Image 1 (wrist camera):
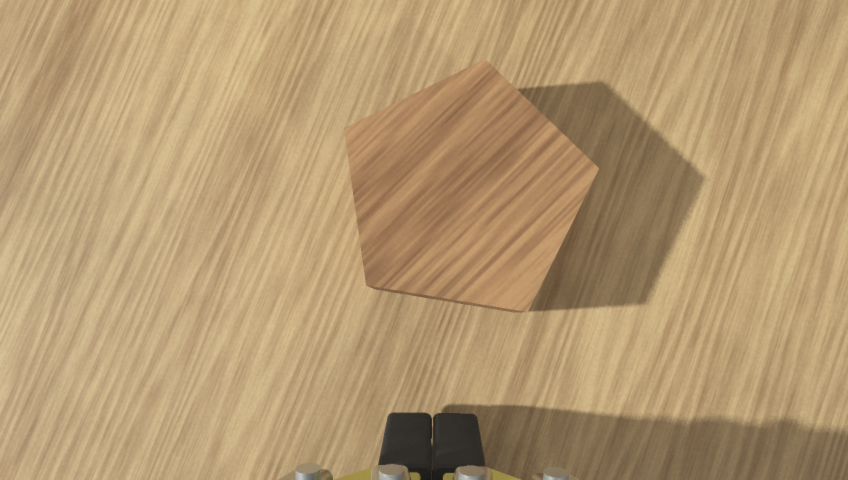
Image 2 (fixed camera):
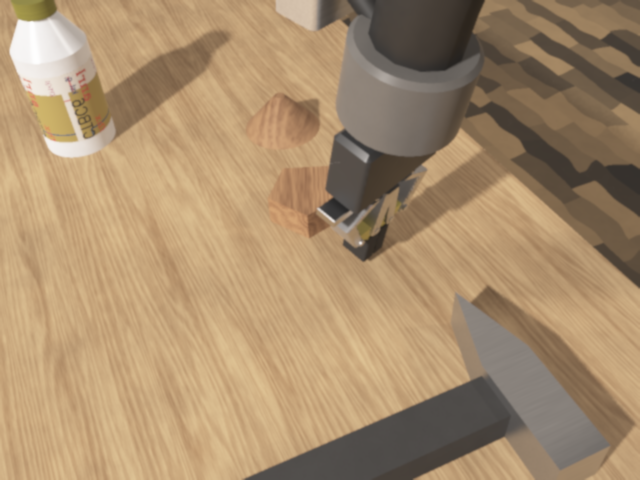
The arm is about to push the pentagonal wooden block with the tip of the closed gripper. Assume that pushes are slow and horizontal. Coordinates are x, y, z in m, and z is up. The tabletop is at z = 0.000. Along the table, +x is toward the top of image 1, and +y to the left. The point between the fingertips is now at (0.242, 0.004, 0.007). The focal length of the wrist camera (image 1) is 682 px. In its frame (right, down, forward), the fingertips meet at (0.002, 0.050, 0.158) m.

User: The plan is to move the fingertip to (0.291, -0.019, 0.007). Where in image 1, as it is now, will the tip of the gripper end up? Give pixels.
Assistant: (525, 241)

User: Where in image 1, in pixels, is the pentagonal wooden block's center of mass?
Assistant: (462, 198)

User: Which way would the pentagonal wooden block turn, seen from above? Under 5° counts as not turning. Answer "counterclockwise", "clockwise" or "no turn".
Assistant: counterclockwise

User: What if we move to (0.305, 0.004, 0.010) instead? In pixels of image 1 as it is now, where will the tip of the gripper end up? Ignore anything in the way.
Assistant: (431, 183)

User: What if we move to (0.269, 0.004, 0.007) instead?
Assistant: (431, 336)
